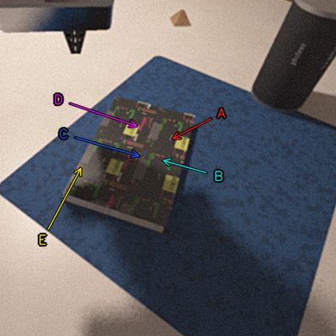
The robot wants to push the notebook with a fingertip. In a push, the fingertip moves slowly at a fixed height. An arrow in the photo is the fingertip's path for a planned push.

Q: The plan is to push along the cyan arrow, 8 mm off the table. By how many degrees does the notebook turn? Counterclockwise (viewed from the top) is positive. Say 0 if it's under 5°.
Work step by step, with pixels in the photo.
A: The push goes from (206, 172) to (163, 160).
In the photo, it goes mostly left.
The center of mass is at (136, 153).
The push's line passes through the center of mass.
Pushing left, through the center of mass, slides it with almost no turn.
Answer: 0
